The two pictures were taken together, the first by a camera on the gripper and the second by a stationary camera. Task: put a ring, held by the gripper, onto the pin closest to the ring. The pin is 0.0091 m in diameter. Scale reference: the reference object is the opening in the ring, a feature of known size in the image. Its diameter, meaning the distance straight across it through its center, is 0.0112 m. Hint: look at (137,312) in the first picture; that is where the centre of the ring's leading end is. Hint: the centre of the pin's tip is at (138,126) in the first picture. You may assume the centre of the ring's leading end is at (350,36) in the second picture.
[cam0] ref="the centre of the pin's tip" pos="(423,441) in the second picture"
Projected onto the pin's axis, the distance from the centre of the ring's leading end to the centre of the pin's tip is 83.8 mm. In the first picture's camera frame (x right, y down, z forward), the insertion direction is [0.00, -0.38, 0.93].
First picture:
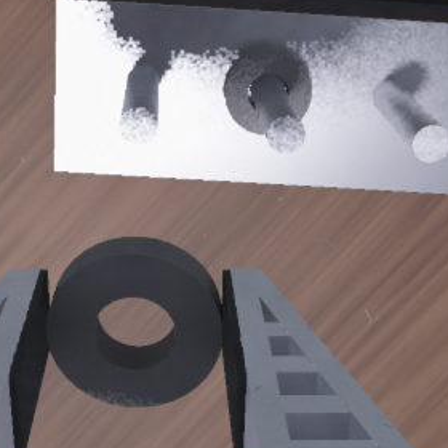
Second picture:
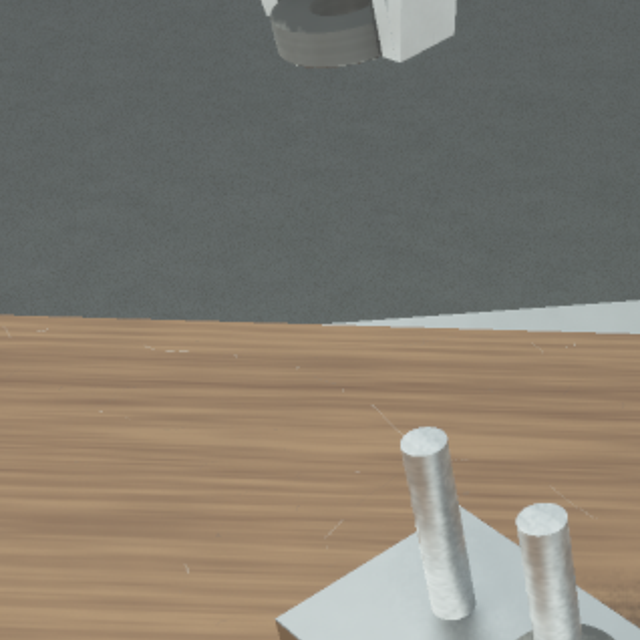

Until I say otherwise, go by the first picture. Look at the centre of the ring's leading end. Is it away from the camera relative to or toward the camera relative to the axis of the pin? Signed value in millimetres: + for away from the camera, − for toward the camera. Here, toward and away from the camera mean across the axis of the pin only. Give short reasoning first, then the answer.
The first picture: leading end at (137,312), pin at (138,126)
The second picture: leading end at (350,36), pin at (423,441)
Let g be the gap along the axis, d the offset away from the first picture's camera, and s the offset to the right in the first picture
s ≈ 2.3 mm
In the first picture it looks 26.0 mm out along the axis: 0.3 g + 0.95 d - 0.02 s = 26.0
In the second picture it looks 66.0 mm out along the axis: 0.81 g - 0.3 d - 0.51 s = 66.0
Solving: g = 83.3 mm, d = 1.1 mm
Final answer: 1.1
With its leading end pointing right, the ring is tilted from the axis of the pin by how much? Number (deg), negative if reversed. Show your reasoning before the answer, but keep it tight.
Leading end at (137,312)
10 mm back along its center line: (131,350)
If it were straight, that would be at (134,350)
The difference has a component of 2.8 px left
At about 7.7 px/mm, that's 2.8 / 7.7 = 0.4 mm
Its tail end leans asin(0.4 / 10) = 2° that way, so its leading end points right
Final answer: 2
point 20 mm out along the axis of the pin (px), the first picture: (136,154)
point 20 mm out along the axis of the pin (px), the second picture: (407,355)
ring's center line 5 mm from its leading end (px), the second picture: (344,6)
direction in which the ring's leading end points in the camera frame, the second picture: [0.18, 0.79, 0.58]
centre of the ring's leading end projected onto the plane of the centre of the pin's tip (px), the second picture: (426,448)
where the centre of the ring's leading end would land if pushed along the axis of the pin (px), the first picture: (148,130)
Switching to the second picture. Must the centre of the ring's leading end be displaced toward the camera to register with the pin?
no
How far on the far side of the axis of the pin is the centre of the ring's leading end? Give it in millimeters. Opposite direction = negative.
-2.5
